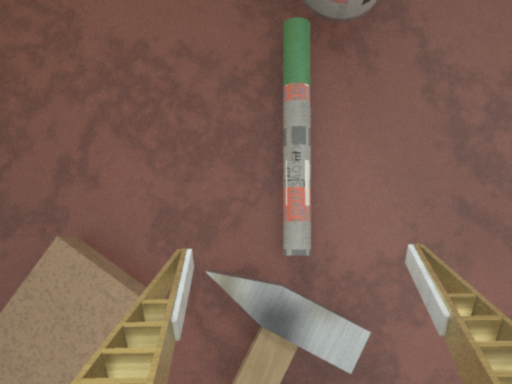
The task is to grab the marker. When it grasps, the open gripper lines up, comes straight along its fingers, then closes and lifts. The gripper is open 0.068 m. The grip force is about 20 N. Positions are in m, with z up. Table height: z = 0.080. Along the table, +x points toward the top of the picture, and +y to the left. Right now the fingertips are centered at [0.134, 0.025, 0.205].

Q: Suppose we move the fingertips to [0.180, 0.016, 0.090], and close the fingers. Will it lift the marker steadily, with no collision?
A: Yes.
